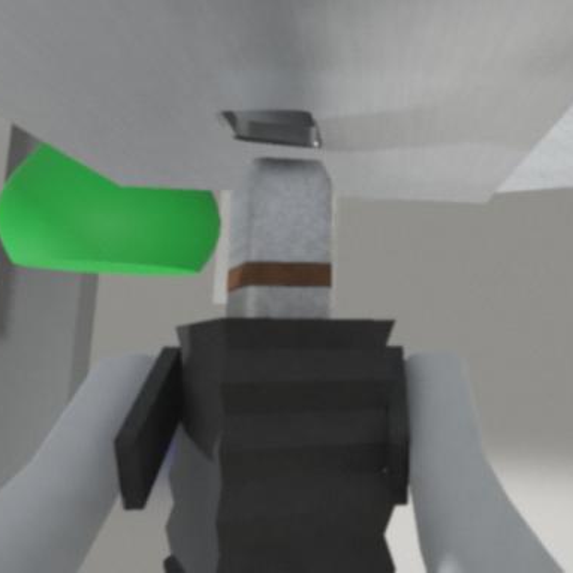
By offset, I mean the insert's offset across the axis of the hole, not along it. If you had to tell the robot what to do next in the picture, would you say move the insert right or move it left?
I'd say move it left.
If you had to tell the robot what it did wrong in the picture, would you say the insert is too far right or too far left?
I'd say it's too far right.
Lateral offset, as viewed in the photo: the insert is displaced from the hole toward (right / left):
Right
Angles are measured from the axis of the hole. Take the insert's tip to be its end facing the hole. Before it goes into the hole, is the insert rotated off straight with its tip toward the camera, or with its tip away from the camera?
It's rotated with its tip away from the camera.
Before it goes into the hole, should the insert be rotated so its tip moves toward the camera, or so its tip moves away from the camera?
It should be rotated so its tip moves toward the camera.
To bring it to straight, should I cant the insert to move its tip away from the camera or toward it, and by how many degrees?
Tip toward the camera, 2°
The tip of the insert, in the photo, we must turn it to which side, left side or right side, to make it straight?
right
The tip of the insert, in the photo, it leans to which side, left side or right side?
left
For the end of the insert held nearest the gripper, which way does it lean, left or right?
right
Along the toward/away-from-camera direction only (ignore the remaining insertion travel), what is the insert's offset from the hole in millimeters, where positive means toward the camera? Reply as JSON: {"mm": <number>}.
{"mm": -5}
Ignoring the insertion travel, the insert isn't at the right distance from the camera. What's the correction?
Bring it closer to the camera.
